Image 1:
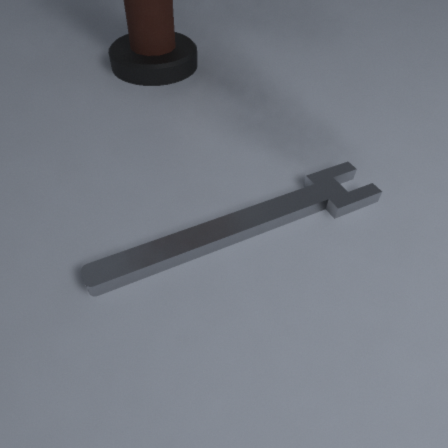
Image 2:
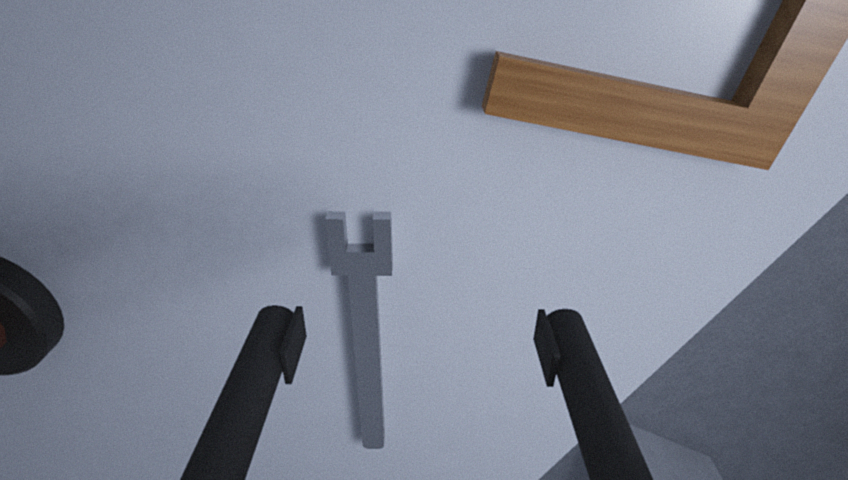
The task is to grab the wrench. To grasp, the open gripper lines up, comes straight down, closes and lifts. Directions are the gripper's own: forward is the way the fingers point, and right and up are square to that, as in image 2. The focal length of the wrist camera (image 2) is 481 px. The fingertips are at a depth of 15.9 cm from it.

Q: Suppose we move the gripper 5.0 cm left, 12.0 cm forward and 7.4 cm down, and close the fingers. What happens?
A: It's held firmly, and lifts cleanly.
